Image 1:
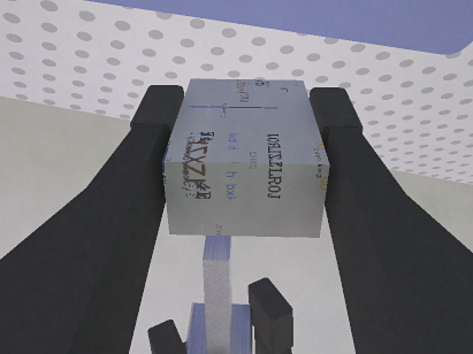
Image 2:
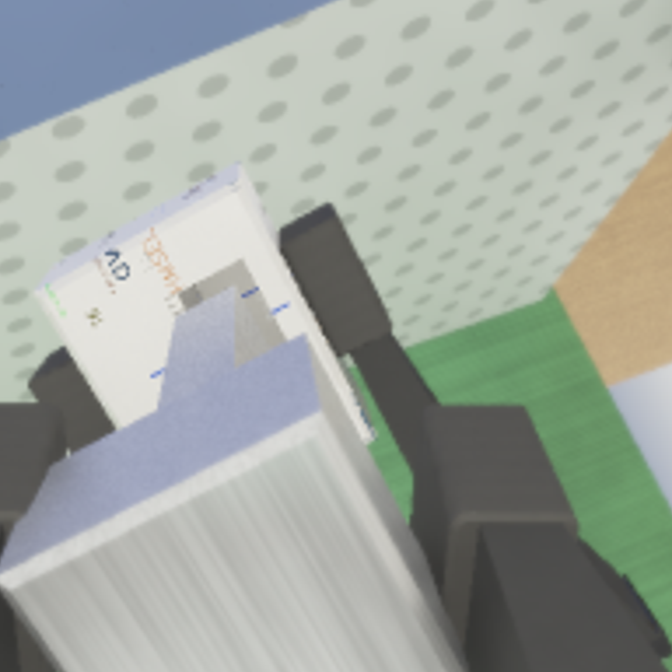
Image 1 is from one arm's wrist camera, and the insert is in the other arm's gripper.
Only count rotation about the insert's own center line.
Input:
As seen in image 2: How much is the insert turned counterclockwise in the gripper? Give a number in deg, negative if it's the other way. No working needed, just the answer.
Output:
+29

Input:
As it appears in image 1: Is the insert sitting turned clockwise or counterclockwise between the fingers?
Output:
clockwise

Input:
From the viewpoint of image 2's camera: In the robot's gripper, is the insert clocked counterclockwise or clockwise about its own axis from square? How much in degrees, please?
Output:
counterclockwise, 29°

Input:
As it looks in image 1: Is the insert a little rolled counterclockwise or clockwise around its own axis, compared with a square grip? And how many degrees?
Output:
clockwise, 29°
